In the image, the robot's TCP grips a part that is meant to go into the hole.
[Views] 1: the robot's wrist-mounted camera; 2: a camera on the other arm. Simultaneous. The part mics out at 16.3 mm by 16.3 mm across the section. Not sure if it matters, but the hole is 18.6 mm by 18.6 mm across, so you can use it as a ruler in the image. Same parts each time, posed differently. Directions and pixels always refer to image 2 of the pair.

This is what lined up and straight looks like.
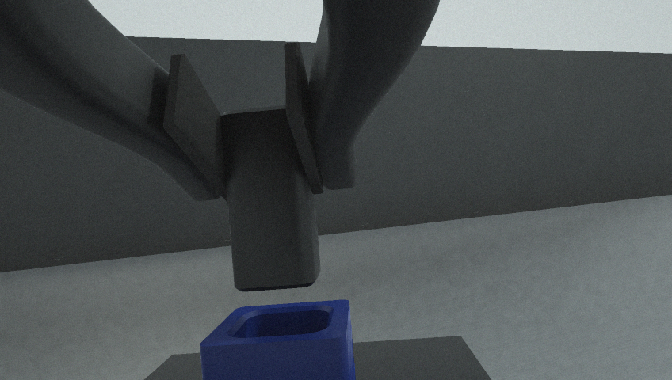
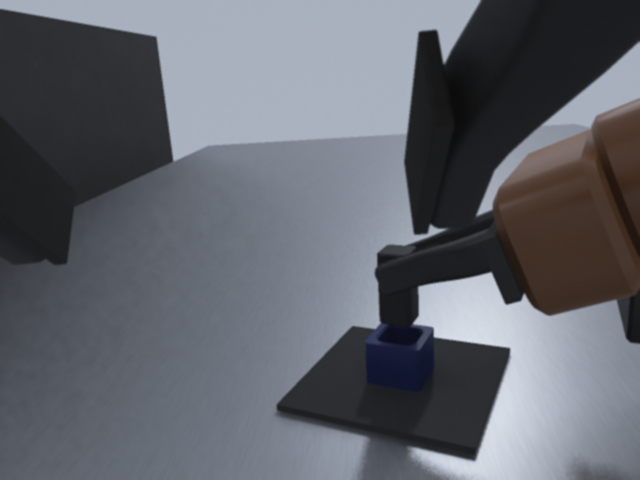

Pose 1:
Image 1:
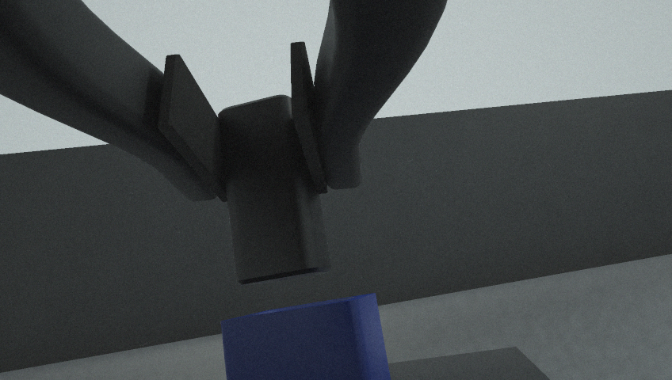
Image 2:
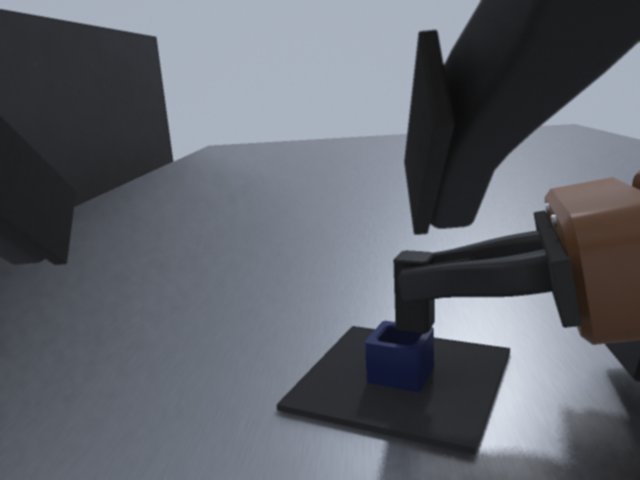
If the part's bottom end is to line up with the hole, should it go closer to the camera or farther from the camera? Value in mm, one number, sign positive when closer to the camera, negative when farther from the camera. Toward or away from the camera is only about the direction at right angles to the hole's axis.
-3
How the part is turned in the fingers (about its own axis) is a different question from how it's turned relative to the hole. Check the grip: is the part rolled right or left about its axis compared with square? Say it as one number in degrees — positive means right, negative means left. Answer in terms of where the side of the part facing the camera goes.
-8
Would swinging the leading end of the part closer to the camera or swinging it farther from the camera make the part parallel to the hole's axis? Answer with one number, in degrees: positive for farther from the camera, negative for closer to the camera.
0
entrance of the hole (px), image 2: (399, 334)

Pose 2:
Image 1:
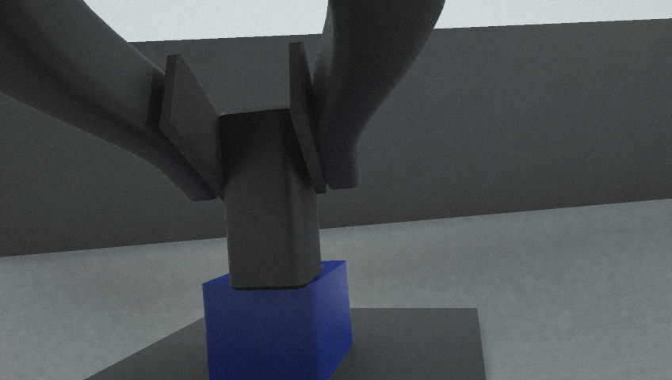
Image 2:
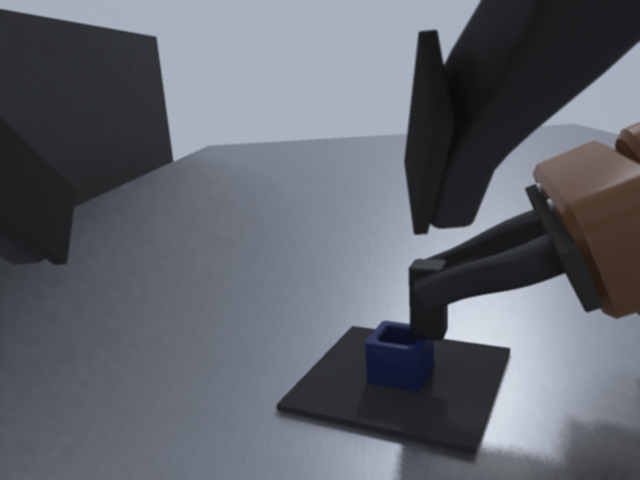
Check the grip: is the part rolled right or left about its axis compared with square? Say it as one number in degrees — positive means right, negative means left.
-9
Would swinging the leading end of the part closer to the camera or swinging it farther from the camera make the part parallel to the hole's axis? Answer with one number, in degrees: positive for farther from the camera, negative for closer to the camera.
1
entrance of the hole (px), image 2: (399, 334)

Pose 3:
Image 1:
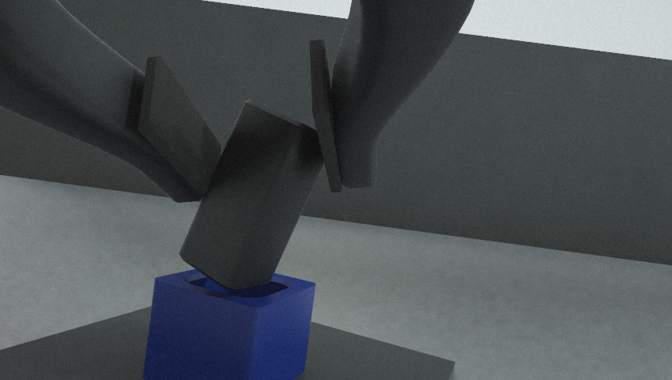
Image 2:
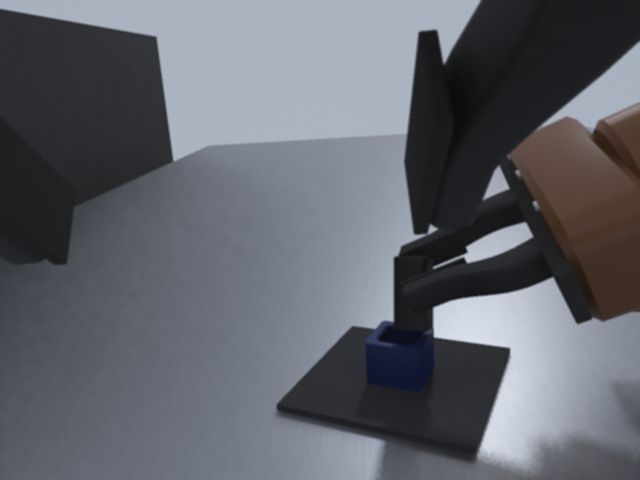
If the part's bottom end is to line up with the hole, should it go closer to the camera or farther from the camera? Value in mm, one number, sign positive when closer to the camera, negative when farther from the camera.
-2
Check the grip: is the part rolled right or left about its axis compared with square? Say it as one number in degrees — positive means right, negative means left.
-22
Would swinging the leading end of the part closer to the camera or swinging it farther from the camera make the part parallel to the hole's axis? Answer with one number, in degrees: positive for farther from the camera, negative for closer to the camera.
17
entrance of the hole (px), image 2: (399, 334)

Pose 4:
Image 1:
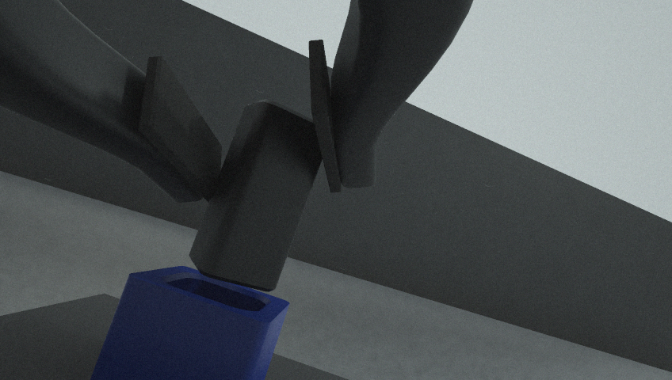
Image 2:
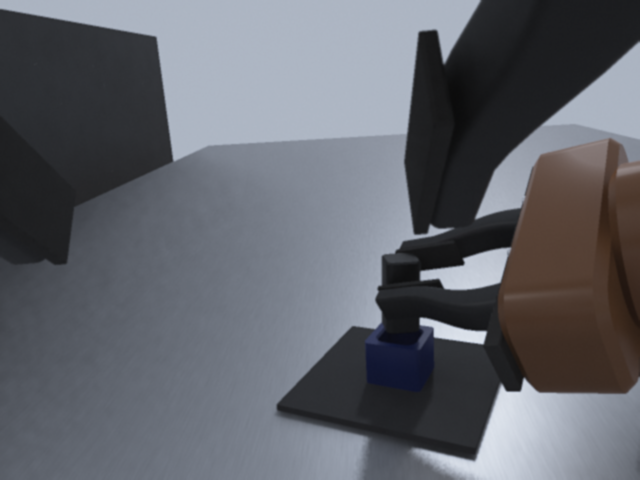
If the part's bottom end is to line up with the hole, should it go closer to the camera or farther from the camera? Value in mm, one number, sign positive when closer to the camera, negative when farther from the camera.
1
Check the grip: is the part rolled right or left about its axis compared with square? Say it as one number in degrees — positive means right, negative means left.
32
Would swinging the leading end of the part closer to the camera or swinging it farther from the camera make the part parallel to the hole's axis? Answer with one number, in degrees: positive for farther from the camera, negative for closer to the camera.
1
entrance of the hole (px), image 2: (399, 334)

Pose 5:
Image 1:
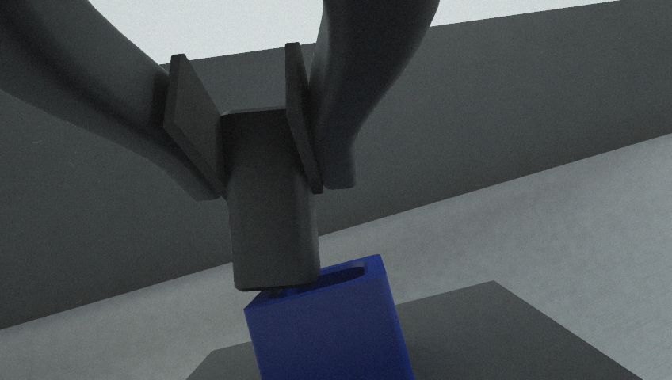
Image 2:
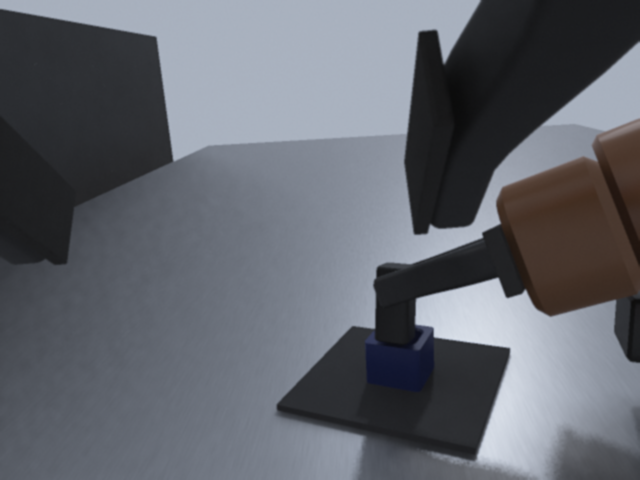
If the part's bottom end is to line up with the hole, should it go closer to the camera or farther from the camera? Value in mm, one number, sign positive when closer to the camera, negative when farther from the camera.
-8
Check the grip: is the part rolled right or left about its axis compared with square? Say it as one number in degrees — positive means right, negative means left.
0
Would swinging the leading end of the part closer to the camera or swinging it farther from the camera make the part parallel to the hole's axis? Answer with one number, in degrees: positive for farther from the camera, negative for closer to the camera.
10
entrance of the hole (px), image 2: (399, 334)
